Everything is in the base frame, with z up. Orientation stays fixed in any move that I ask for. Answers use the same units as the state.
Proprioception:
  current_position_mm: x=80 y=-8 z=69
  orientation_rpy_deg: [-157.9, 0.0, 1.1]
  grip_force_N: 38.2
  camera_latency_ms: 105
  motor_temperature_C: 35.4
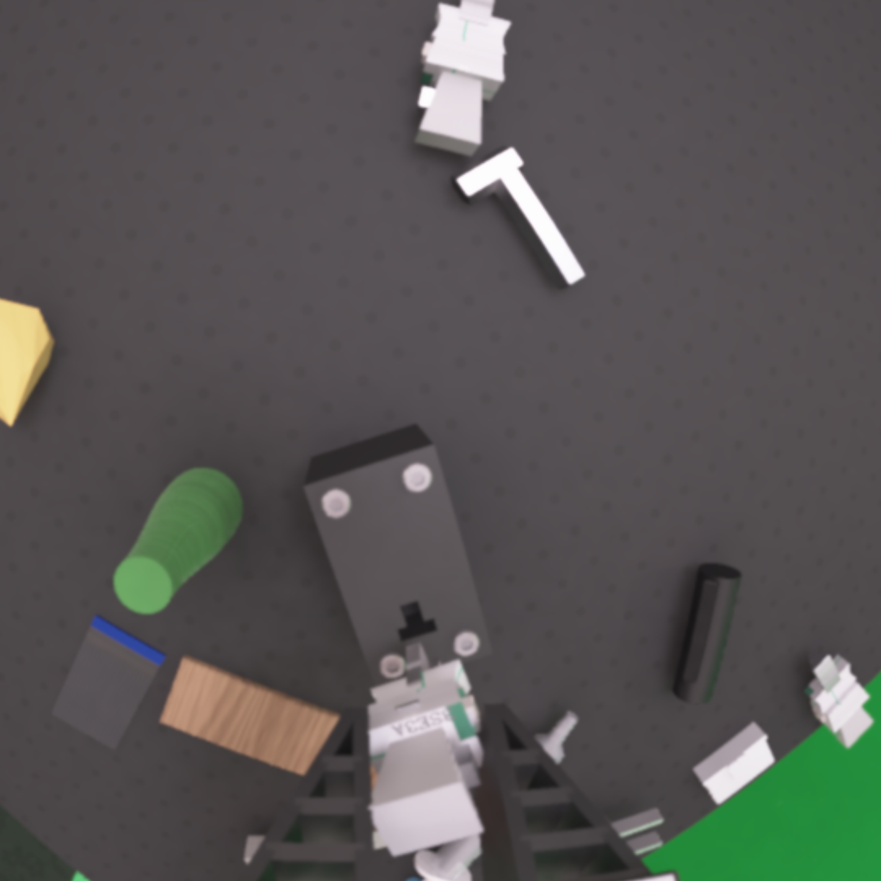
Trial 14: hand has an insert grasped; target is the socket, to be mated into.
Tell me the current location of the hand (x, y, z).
x=80 y=-8 z=69
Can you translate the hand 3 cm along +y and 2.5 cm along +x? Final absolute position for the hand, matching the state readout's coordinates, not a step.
x=105 y=22 z=69
